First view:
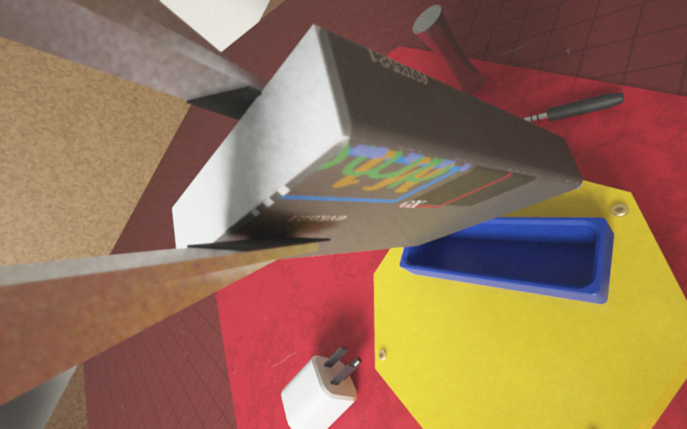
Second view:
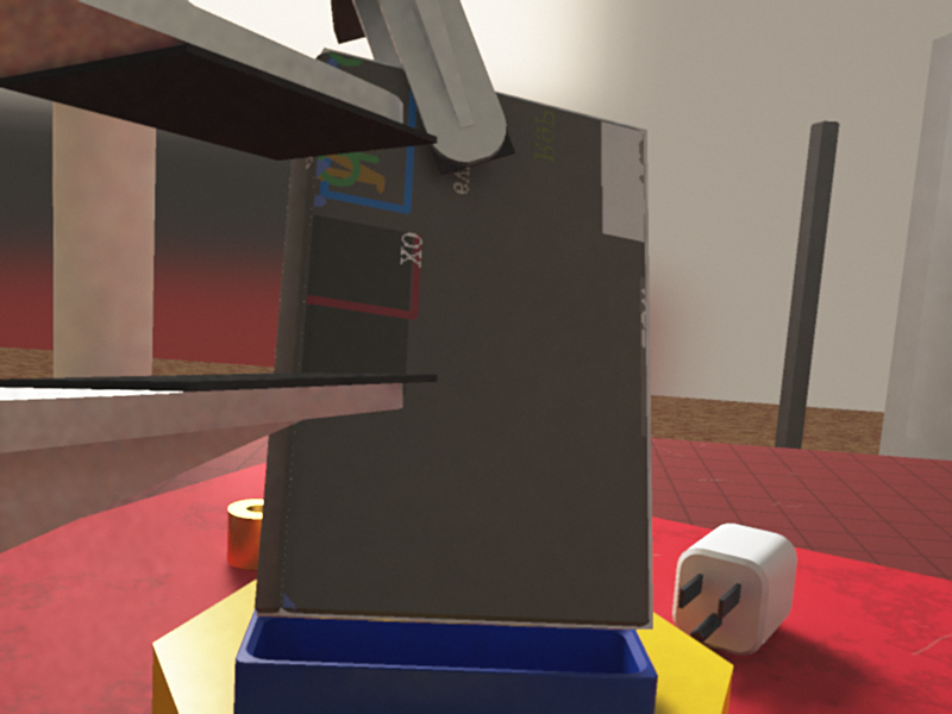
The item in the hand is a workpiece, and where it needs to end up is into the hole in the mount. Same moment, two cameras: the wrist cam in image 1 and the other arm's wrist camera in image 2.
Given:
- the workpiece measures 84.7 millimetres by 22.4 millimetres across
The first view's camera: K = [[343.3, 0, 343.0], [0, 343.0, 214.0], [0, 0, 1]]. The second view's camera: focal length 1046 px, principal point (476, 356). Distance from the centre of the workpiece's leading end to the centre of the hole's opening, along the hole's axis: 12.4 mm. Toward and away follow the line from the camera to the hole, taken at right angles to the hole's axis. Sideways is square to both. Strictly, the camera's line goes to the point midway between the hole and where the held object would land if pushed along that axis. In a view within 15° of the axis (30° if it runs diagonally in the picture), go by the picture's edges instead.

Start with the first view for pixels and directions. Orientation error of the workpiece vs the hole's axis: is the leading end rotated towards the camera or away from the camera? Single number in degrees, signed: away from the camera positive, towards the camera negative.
+15

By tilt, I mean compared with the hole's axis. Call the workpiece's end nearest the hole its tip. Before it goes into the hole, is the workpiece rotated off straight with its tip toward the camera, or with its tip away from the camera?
It's rotated with its tip away from the camera.

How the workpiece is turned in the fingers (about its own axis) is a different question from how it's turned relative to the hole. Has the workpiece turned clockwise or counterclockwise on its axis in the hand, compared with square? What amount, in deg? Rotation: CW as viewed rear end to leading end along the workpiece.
counterclockwise, 20°

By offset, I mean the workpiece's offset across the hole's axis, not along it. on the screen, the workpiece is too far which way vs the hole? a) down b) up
b

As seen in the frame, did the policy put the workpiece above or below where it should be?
Above

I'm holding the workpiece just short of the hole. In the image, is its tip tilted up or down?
Up

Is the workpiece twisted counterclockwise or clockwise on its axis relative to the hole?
counterclockwise

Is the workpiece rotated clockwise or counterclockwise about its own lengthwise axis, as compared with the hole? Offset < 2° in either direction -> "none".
counterclockwise

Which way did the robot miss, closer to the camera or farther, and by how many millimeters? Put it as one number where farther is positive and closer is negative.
+12.2 mm

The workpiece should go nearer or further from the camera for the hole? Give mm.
Nearer, 12.2 mm.

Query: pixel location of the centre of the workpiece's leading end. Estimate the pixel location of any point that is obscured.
(476, 199)

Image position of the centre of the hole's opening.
(482, 246)

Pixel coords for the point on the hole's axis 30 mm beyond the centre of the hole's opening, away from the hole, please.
(451, 221)

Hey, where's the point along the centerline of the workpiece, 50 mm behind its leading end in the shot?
(410, 196)

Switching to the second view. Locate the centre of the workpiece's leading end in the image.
(459, 622)

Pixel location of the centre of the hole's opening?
(447, 639)

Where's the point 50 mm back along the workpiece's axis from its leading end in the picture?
(466, 394)

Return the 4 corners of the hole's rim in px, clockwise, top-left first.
(266, 610), (622, 625), (644, 671), (249, 656)

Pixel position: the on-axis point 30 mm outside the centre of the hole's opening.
(455, 516)

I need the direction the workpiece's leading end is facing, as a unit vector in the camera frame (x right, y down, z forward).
[-0.03, 0.97, -0.26]

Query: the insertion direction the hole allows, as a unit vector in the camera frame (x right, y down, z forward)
[-0.07, 0.99, 0.16]

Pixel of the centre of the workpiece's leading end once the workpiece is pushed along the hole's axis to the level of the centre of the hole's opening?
(455, 677)

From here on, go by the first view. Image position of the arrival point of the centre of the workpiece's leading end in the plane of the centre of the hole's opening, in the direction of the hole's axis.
(488, 210)
